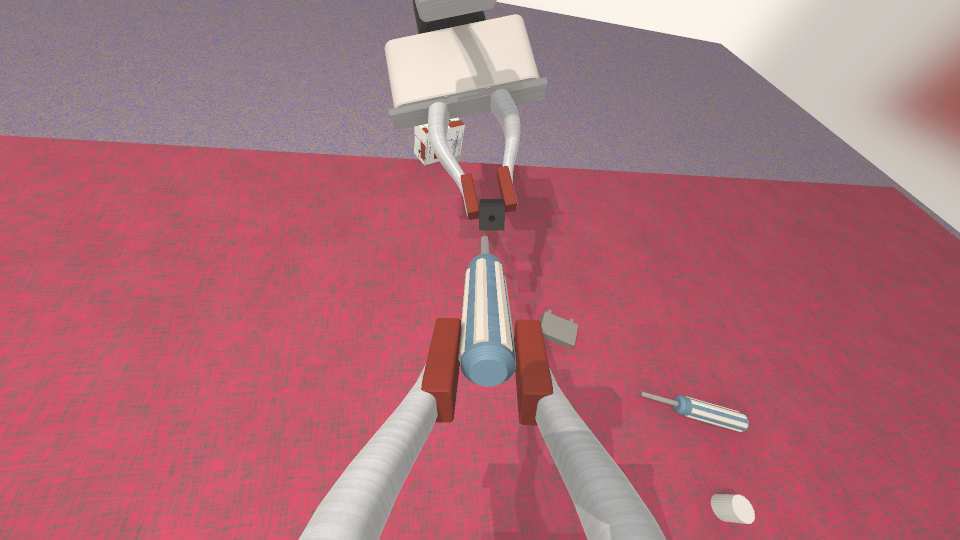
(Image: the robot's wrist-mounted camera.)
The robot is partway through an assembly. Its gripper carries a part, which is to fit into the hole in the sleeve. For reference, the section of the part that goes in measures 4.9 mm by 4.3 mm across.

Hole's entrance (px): [491, 218]
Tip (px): [484, 238]
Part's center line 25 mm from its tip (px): [485, 255]
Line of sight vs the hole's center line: 15.7°
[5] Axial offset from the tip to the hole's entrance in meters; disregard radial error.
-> Hard to tell at this size: probably 0.013 to 0.036 m. A closer look would settle it.
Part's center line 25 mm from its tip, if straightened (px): [483, 253]
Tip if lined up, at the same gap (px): [491, 229]
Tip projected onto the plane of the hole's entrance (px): [485, 226]
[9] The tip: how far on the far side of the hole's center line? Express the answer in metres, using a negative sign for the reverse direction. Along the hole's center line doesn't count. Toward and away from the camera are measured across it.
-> 0.006
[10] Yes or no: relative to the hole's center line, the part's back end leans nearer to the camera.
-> No
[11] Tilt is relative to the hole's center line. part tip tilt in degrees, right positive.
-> -2.1
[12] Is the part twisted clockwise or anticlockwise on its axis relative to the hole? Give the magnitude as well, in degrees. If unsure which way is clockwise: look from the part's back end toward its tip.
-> Unclear from this view: somewhere between 44.0° clockwise and 10.0° clockwise. A closer look or another angle would help.
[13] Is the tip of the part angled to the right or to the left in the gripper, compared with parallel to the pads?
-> Left
